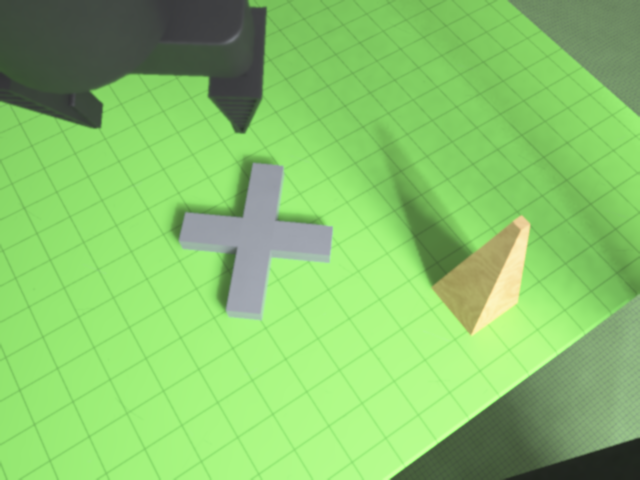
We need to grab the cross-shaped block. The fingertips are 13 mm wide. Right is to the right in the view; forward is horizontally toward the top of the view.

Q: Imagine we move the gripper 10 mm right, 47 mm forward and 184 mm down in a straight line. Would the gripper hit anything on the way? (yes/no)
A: yes
